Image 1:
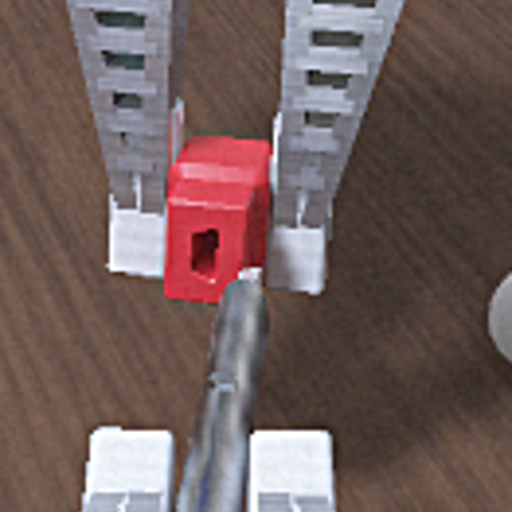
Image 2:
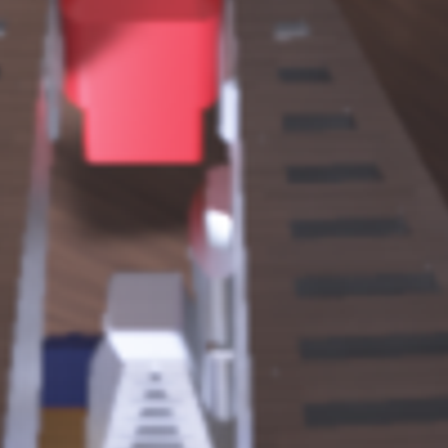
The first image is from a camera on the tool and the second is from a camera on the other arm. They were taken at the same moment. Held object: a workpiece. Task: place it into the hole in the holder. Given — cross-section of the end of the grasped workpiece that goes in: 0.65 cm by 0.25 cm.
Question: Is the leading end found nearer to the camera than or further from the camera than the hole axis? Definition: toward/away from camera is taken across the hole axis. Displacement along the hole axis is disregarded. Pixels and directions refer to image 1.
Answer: Nearer
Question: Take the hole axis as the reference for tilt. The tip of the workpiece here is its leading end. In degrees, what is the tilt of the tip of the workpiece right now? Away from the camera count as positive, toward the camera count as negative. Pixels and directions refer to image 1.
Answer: -8°
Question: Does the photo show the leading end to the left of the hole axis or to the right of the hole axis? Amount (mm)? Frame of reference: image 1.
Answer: Right, 6.5 mm
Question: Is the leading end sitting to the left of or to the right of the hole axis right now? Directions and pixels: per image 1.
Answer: Right
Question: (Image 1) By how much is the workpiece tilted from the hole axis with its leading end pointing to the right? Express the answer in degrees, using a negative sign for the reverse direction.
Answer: -4
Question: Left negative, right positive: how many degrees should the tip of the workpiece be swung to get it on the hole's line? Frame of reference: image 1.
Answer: 4°
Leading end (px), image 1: [248, 287]
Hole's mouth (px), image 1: [204, 254]
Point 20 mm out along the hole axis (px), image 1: [180, 319]
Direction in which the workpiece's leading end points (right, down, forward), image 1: [0.10, -0.30, 0.95]
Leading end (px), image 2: [219, 191]
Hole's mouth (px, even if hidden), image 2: [145, 103]
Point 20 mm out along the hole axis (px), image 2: [147, 220]
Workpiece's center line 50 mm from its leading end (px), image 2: [225, 364]
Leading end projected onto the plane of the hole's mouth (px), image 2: [222, 116]
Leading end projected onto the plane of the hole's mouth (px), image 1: [260, 249]
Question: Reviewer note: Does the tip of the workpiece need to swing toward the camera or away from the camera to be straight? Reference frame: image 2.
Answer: The tip needs to swing 9° away from the camera.
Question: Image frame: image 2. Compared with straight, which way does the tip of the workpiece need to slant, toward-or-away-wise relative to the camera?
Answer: Away from the camera
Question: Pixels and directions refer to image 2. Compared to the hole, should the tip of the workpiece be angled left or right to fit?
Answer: Right.
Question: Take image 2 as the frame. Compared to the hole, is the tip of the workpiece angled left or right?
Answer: Left.
